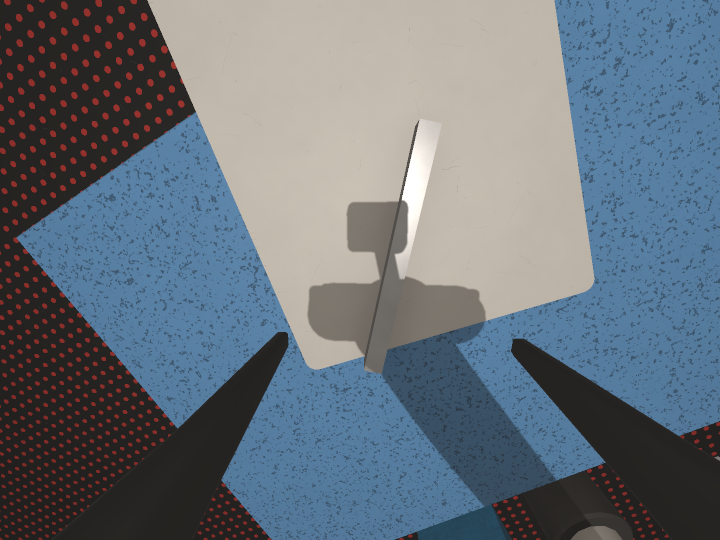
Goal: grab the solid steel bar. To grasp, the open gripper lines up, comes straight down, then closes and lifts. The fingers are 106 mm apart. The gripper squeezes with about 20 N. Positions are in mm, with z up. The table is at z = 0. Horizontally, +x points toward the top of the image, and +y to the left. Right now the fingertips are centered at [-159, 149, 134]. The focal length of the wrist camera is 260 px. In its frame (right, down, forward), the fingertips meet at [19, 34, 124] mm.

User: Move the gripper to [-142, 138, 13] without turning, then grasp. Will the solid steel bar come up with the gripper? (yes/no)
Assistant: yes

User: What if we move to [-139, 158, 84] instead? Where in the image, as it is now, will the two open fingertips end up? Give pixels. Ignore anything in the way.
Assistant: [296, 273] and [460, 277]

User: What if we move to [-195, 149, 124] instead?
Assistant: [298, 389] and [492, 395]
